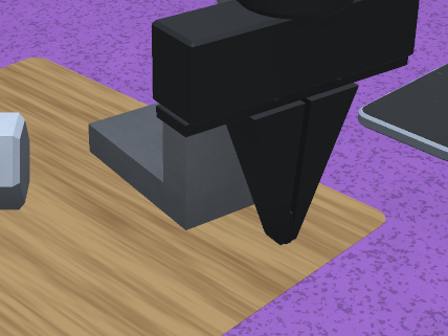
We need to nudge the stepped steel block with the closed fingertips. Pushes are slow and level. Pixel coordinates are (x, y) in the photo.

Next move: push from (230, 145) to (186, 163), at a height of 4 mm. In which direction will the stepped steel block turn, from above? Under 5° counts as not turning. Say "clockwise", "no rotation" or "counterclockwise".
counterclockwise

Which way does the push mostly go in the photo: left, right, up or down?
left
